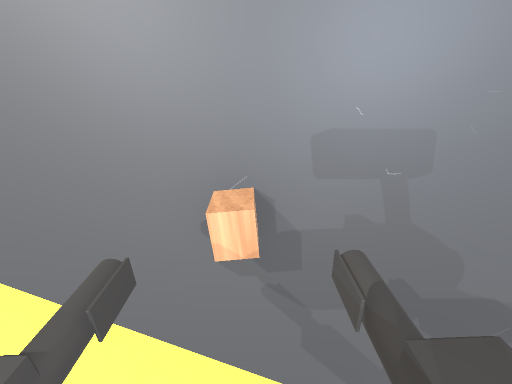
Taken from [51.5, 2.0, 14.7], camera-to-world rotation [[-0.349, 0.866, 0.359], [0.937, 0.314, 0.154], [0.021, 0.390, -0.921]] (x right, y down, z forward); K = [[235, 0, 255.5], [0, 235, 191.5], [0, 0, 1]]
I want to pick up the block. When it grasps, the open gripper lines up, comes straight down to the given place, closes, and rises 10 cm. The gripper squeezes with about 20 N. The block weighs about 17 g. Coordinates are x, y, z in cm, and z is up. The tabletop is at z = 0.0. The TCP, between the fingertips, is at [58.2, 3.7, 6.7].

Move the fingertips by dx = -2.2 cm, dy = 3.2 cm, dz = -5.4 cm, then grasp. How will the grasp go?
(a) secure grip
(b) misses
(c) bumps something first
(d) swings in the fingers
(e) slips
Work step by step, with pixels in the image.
Open fingertips: [230, 197] and [367, 192]
Their height above the table: 1.3 cm
Way in: a finger hits the block at [228, 225].
Answer: c

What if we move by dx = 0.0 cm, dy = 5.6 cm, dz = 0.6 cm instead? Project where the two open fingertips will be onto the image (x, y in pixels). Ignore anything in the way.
[256, 313] and [449, 305]

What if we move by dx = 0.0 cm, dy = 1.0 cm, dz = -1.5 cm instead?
[167, 255] and [341, 248]
